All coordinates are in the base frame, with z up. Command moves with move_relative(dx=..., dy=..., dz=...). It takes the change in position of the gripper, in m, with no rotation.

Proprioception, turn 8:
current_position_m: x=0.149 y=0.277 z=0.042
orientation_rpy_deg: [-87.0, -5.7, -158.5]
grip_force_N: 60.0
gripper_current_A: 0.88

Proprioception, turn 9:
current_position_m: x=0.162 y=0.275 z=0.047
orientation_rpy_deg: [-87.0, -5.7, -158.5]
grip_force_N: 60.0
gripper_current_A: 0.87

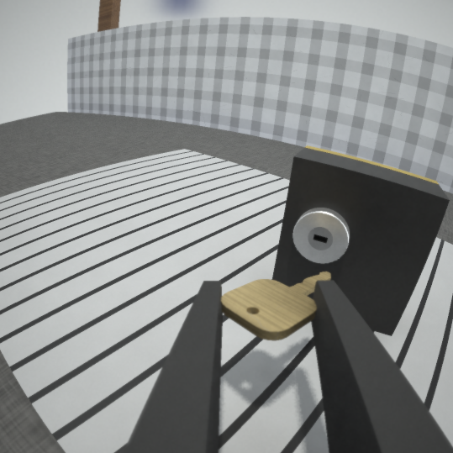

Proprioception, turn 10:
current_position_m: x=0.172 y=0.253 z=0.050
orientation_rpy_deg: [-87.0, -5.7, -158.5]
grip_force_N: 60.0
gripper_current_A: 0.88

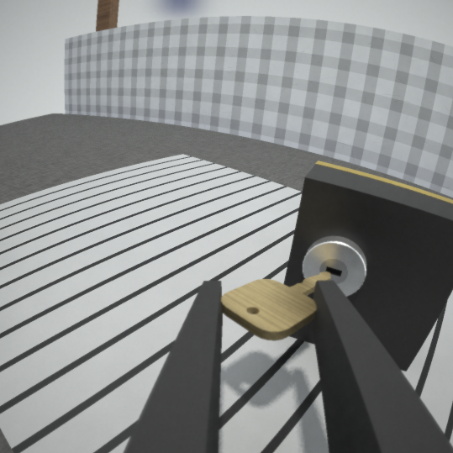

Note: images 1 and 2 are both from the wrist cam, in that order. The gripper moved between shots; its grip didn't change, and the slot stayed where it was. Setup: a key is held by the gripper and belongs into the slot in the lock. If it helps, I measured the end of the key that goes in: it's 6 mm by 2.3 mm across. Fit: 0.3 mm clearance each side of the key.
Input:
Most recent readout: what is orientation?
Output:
[-87.0, -5.7, -158.5]
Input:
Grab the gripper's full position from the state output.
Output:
x=0.172 y=0.253 z=0.050
